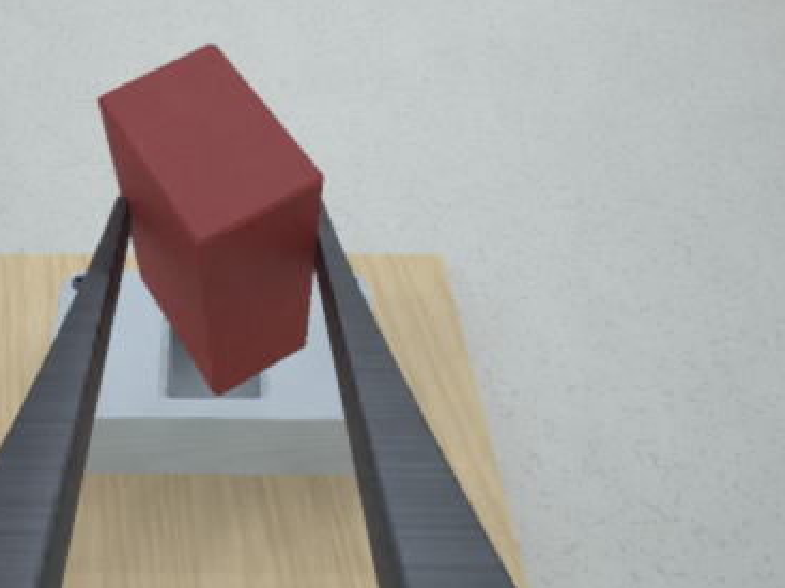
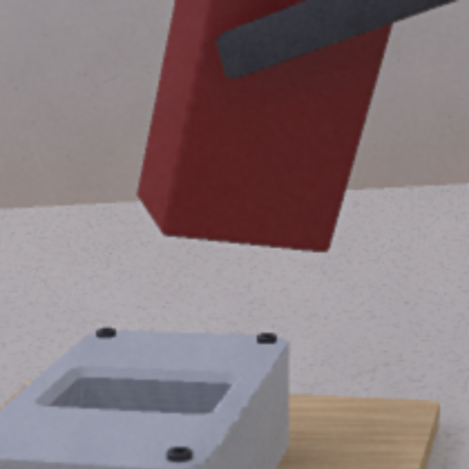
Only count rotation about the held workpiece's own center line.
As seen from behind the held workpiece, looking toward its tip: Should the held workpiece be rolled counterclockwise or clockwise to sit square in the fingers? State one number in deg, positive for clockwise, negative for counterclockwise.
30.8
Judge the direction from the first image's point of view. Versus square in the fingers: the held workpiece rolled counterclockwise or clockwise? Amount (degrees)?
counterclockwise, 30.8°
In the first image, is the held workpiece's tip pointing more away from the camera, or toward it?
away
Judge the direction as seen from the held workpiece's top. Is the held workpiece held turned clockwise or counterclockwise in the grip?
counterclockwise
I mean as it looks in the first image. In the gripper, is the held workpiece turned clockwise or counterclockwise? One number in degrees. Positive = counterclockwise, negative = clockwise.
30.8
